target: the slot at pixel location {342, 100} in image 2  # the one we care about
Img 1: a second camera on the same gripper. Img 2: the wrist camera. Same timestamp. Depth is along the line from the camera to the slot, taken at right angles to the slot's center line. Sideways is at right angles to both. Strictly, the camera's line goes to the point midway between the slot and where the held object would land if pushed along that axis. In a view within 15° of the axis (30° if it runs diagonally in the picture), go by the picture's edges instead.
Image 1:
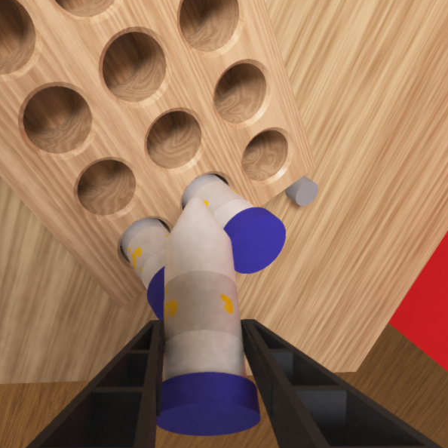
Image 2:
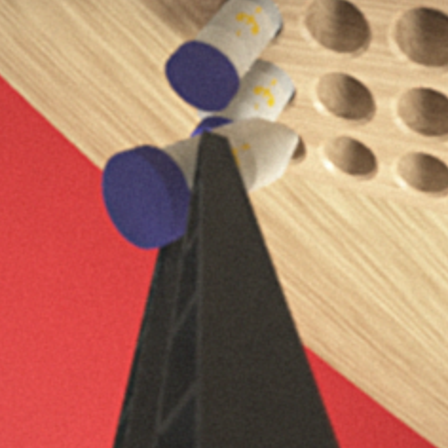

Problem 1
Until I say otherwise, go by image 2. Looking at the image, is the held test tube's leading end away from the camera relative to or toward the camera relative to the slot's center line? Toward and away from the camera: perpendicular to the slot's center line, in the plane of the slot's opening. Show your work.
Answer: Image 2: leading end at [291, 136], slot at [342, 100]
Image 1: leading end at [195, 202], slot at [176, 142]
Let g be the gap along the axis, d the offset away from image 2's camera, and s the offset to the right in image 2
s ≈ -10.1 mm
In image 2 it looks 20.6 mm out along the axis: 0.72 g + 0.69 d + 0.02 s = 20.6
In image 1 it looks 13.2 mm across the axis (down is positive): -0.68 d - 0.74 s = 13.2
Solving: g = 37.0 mm, d = -8.4 mm
Answer: Toward
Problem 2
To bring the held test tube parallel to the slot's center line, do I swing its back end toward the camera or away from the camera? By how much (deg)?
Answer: 23° away
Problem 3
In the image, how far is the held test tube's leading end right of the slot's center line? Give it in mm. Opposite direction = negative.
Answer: -10.1
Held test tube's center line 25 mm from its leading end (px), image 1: [198, 256]
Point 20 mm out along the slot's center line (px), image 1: [196, 158]
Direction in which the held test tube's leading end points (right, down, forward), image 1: [0.00, -0.76, 0.64]
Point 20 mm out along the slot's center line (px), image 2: [324, 132]
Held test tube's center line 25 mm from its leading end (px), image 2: [252, 153]
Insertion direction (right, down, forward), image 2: [0.49, -0.66, 0.57]
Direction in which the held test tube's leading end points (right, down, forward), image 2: [0.63, -0.20, 0.75]
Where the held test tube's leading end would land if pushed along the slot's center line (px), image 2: [328, 75]
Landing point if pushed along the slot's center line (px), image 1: [158, 166]
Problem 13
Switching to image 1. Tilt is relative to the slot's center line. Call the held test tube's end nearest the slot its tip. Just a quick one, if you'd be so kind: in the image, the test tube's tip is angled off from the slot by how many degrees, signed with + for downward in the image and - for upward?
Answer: -29°
